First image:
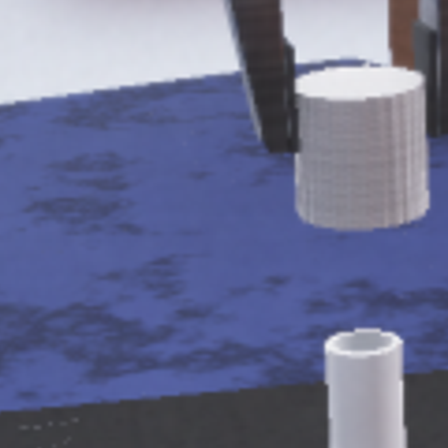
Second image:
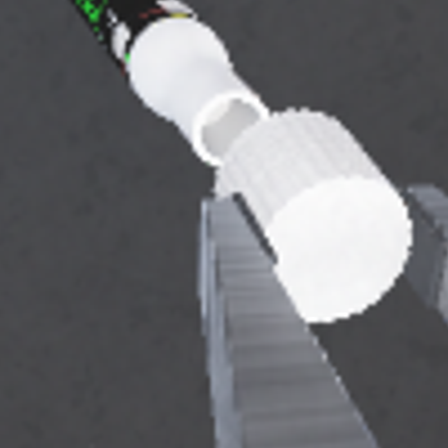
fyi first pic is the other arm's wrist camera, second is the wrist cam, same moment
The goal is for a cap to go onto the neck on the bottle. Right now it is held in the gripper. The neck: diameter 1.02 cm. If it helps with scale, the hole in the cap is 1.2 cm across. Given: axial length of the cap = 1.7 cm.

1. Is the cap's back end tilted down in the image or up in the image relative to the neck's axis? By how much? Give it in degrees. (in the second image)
down, 4°

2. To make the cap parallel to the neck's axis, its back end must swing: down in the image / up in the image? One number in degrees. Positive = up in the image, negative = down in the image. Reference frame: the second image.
4
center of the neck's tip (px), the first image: (363, 342)
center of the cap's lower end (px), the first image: (363, 208)
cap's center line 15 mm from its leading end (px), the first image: (357, 98)
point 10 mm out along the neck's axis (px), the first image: (359, 271)
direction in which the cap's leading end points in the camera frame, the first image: [0.03, 0.92, 0.39]
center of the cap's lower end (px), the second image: (287, 178)
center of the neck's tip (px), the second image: (232, 130)
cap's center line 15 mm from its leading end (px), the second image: (328, 241)
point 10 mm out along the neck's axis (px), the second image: (256, 158)
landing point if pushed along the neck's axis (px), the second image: (240, 124)
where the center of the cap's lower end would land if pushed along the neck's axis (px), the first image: (369, 339)

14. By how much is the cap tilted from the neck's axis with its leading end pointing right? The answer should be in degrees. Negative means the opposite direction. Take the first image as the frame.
1
